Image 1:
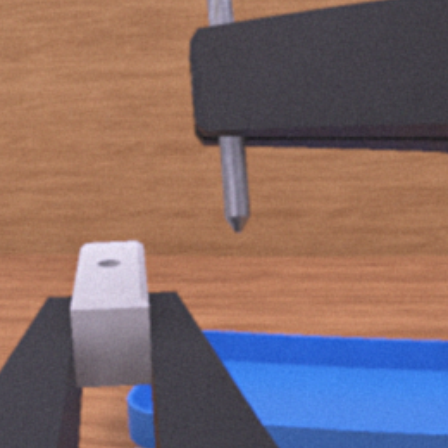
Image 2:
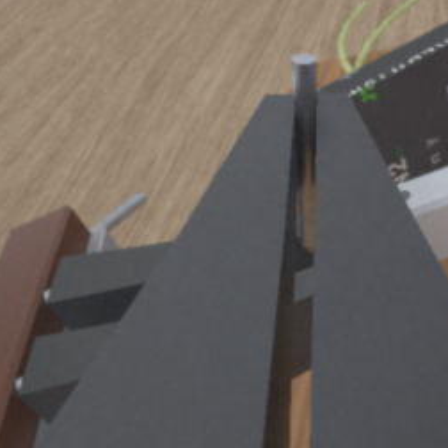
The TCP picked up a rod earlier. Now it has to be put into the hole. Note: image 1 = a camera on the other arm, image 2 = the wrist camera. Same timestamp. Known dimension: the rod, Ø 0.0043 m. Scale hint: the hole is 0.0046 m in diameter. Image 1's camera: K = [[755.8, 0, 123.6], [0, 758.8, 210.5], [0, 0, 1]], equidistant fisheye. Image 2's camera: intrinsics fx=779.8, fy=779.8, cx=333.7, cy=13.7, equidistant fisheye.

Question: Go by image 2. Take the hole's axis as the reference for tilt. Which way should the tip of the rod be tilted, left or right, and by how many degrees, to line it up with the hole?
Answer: Right, 19 degrees

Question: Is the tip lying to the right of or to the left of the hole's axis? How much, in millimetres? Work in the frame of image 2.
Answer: 21.9 mm left

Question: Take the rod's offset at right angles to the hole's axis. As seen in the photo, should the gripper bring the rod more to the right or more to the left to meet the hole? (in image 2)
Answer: It should bring it more to the right.

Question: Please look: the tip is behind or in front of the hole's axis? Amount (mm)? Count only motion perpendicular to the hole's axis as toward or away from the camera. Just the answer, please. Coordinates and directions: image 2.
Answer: 19.5 mm in front
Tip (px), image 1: (238, 232)
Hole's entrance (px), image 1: (109, 263)
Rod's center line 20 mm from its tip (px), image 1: (229, 112)
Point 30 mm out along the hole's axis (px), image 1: (100, 106)
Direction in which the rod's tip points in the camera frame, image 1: [0.06, 1.00, -0.08]
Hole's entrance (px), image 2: (401, 196)
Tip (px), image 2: (311, 250)
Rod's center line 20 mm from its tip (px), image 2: (308, 165)
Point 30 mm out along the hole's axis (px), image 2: (358, 87)
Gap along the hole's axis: 10.5 mm
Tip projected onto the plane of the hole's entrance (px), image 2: (329, 287)
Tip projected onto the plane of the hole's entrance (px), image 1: (239, 292)
